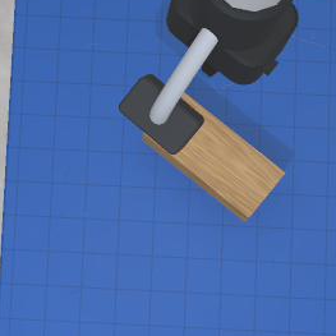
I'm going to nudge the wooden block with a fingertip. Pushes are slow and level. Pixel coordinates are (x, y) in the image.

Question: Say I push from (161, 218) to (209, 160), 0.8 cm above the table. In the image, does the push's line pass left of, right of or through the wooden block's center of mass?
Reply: Through it

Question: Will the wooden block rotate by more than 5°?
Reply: No
